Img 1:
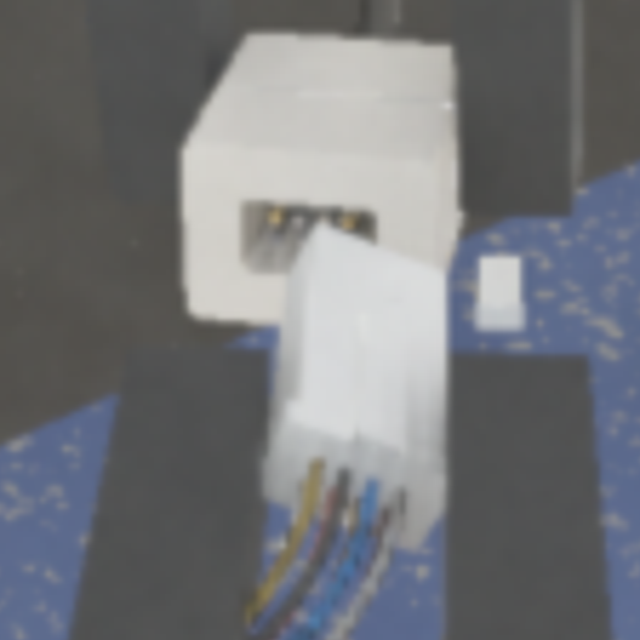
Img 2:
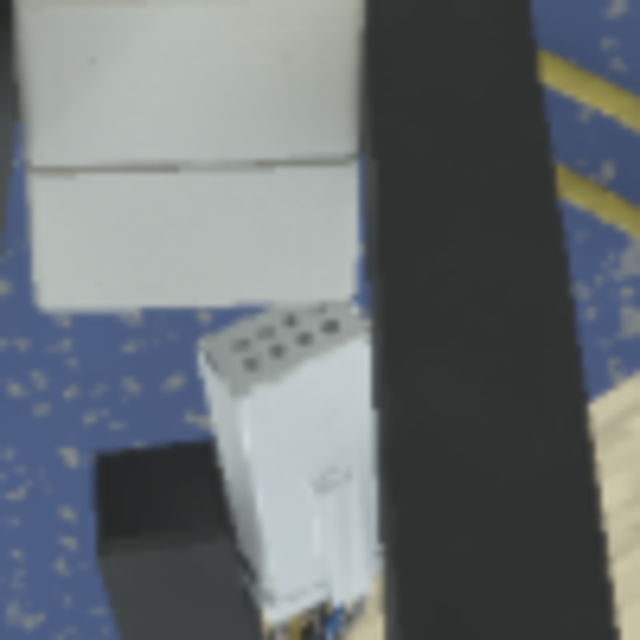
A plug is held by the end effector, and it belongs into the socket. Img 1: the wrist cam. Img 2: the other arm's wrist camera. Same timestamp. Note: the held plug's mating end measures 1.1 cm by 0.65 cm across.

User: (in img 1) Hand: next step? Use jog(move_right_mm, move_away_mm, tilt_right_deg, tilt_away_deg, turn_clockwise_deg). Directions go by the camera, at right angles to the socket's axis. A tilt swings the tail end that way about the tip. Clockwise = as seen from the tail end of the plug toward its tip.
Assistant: jog(-5.3, 3.6, -8, -2, -24)
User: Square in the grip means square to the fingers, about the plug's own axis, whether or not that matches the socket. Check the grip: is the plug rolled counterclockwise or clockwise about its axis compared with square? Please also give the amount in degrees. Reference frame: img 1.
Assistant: Clockwise, 23.9°
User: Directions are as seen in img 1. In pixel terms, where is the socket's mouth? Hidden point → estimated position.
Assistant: (308, 241)
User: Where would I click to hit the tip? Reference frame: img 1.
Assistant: (365, 278)
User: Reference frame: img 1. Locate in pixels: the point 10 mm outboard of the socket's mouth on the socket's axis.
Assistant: (284, 302)
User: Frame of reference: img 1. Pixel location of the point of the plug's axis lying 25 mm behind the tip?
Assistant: (353, 486)
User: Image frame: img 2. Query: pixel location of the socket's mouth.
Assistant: (192, 227)
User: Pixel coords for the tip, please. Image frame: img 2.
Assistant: (284, 336)
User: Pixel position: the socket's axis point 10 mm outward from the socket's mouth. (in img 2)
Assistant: (195, 338)
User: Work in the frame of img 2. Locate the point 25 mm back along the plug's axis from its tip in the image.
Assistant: (323, 557)
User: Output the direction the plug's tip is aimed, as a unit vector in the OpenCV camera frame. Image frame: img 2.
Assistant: [-0.13, -0.78, -0.61]
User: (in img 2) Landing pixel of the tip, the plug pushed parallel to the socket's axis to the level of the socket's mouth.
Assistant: (285, 241)
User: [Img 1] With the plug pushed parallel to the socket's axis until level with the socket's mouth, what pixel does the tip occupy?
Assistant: (382, 227)
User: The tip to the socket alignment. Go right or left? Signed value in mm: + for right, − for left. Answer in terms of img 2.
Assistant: -6.2
